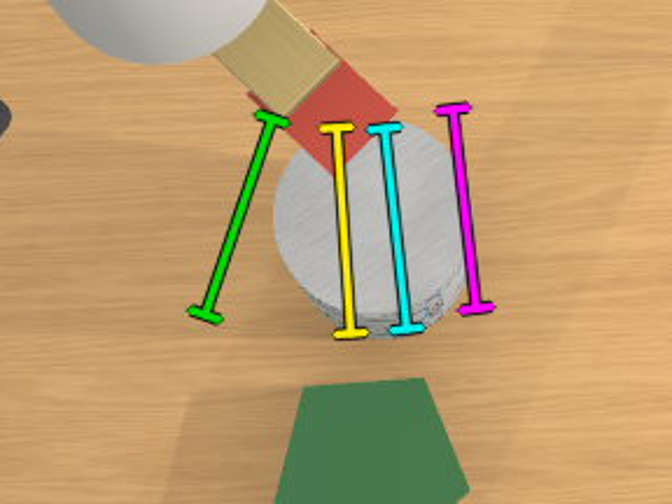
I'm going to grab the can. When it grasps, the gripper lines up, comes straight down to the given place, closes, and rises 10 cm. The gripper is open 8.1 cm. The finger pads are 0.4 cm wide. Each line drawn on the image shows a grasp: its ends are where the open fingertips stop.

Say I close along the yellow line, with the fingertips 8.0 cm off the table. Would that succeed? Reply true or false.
true
